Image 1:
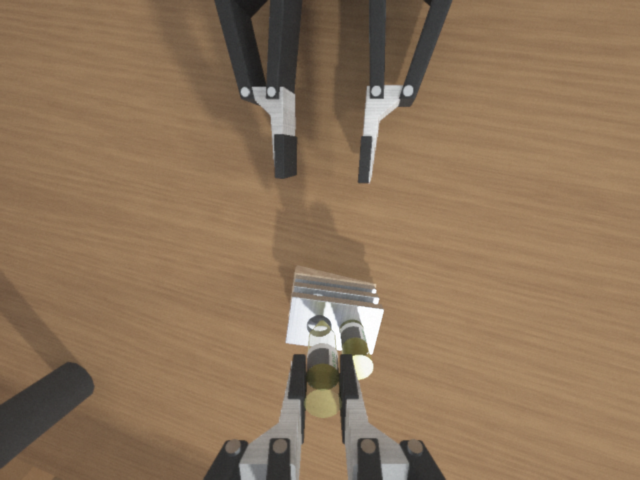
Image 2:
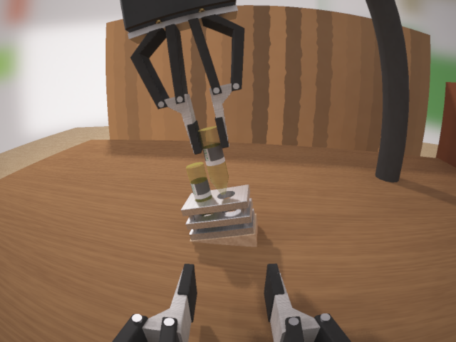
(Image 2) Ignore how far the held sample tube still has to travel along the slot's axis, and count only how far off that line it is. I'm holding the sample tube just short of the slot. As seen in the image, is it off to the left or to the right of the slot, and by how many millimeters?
To the left, 2.1 mm
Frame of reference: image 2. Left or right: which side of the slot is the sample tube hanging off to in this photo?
left
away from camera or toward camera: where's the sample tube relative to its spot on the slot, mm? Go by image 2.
toward camera, 4.6 mm
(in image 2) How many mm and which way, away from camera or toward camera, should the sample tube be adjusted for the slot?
4.6 mm away from the camera.
